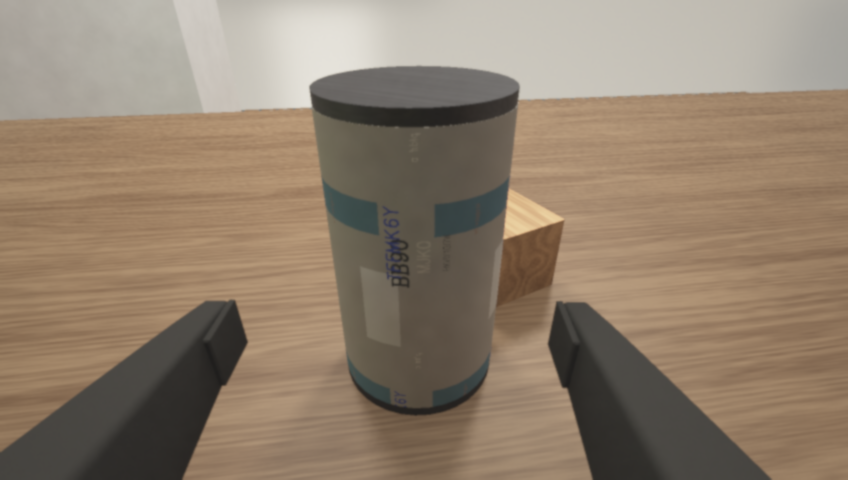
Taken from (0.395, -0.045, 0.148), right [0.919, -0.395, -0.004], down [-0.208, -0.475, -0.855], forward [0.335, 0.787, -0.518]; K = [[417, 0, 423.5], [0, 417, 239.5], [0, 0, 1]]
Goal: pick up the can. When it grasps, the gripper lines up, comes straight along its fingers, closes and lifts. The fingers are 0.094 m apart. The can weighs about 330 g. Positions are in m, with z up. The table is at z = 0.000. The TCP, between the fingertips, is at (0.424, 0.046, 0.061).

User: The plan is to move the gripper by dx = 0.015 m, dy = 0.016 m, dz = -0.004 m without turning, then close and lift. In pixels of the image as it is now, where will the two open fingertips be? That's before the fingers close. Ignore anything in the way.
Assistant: (286, 288) and (554, 289)

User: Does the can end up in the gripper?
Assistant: No.

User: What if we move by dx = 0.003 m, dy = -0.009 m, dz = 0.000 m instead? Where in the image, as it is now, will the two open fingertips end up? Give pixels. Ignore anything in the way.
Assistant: (256, 336) and (579, 338)

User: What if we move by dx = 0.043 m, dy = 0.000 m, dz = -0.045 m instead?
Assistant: (383, 377) and (622, 378)

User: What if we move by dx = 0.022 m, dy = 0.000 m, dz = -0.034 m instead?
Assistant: (328, 374) and (587, 376)
